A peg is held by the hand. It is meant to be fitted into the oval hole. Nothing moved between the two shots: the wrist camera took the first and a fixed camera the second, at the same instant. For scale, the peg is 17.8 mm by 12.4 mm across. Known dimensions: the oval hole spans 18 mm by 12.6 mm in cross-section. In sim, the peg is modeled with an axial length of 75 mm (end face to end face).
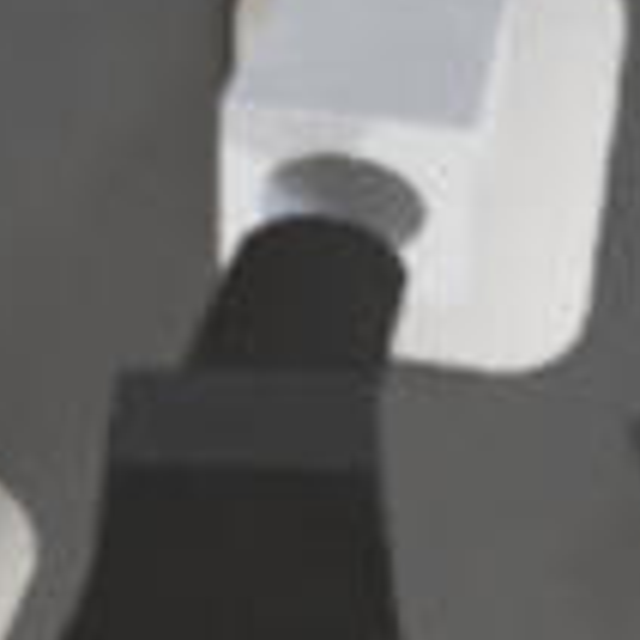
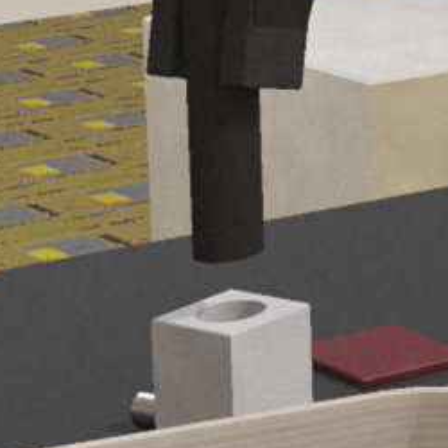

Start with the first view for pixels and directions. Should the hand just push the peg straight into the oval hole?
Yes. It's lined up and straight, so push it straight in.
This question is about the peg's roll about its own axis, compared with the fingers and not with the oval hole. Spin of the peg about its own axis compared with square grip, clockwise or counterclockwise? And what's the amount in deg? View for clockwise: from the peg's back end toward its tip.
0.0 degrees
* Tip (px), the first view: (319, 268)
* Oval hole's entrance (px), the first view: (341, 206)
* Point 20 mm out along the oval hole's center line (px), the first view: (305, 310)
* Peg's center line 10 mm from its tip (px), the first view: (300, 324)
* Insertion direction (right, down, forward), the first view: [0.28, -0.49, 0.83]
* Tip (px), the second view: (228, 252)
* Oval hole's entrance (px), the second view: (230, 311)
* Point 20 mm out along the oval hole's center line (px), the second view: (227, 217)
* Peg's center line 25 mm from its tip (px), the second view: (224, 132)
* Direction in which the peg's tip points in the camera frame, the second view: [0.04, 0.95, 0.31]
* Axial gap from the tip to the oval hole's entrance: 12.5 mm
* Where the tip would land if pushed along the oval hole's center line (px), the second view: (230, 311)
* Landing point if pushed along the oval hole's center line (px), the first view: (341, 206)
